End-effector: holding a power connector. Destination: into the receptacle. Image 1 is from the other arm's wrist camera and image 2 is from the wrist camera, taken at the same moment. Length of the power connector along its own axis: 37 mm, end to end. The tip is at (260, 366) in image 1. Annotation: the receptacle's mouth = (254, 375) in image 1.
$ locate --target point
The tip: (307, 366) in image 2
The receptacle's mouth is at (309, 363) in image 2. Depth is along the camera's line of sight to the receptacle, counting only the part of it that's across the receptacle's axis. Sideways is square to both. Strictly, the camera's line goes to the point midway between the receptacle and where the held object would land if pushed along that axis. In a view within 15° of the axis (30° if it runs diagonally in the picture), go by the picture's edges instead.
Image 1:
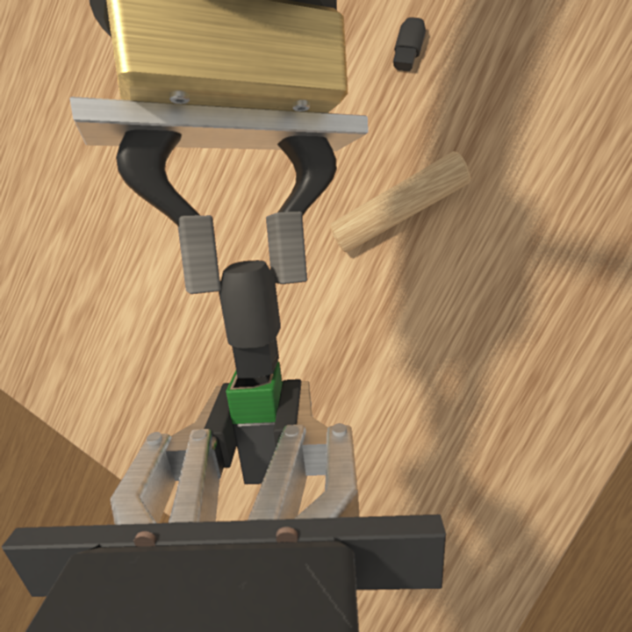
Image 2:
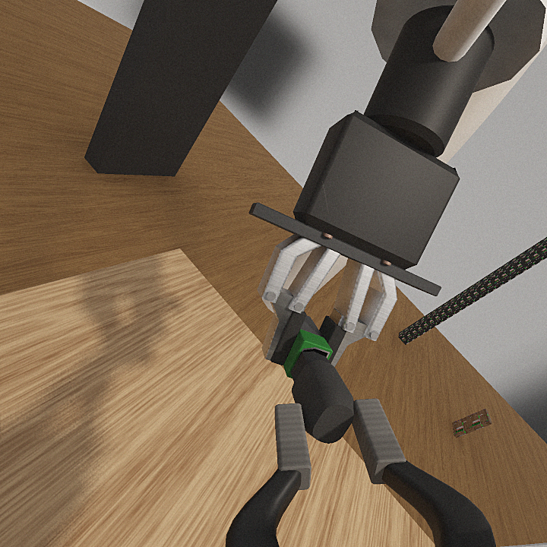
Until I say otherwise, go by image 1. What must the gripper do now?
Roll the power connector 4° counterclockwise, as seen from its tail end. Shift the power connector 2 mm left and 1 mm away from the camera. Then slide it straight in.
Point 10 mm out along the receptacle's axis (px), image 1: (250, 350)
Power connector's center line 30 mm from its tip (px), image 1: (248, 287)
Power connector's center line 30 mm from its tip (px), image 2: (326, 410)
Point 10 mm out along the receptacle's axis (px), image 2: (315, 375)
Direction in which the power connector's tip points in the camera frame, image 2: [-0.15, -0.25, 0.96]
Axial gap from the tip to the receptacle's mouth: 3 mm
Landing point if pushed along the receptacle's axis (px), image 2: (305, 362)
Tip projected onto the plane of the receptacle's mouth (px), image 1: (261, 374)
